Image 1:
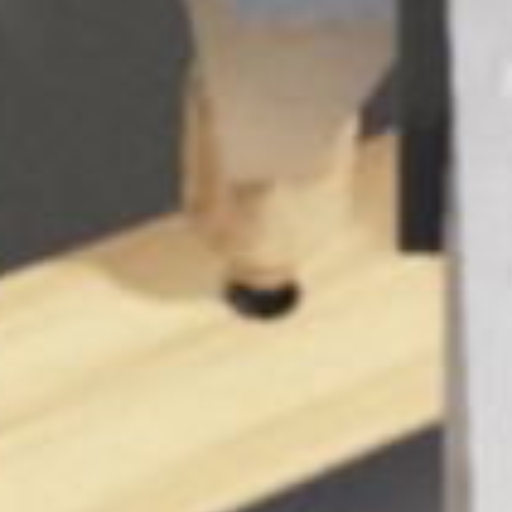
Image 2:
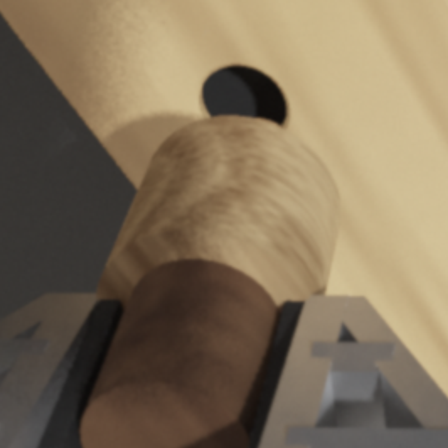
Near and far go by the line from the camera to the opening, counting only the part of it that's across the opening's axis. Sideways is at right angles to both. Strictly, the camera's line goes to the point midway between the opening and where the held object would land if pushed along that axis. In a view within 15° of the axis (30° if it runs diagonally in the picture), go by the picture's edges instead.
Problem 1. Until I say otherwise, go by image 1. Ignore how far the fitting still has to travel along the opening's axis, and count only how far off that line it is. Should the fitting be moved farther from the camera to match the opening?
Yes
